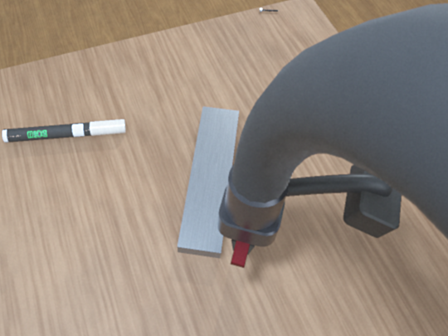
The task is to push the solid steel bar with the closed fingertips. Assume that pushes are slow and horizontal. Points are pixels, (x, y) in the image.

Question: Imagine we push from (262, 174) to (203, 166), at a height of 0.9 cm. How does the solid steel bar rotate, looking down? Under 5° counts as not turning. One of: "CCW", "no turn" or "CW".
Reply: CCW
